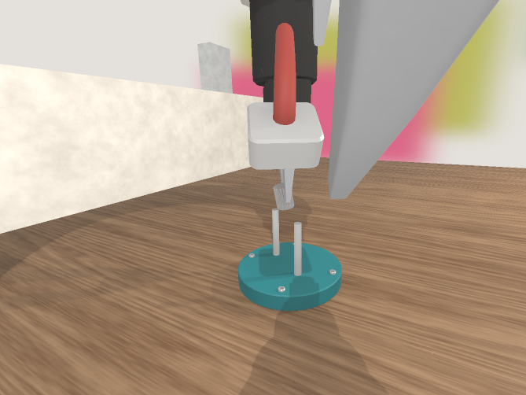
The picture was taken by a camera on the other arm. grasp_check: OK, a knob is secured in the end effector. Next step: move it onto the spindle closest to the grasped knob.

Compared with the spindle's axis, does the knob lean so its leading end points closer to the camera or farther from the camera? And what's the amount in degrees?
5° farther
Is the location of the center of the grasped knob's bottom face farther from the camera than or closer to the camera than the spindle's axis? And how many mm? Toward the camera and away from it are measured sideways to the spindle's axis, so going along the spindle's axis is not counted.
Hard to tell from this view: somewhere between 8.0 mm closer and 6.0 mm farther. I'd look again from closer, or from another side.
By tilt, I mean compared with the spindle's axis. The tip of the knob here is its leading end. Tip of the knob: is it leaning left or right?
Right.
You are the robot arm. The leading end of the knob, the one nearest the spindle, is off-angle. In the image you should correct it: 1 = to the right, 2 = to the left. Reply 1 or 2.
2
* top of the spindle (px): [275, 209]
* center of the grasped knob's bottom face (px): [285, 206]
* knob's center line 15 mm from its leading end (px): [283, 193]
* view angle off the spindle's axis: 72°
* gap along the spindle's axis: 1.8 mm
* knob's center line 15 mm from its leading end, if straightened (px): [285, 192]
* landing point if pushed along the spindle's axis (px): [285, 208]
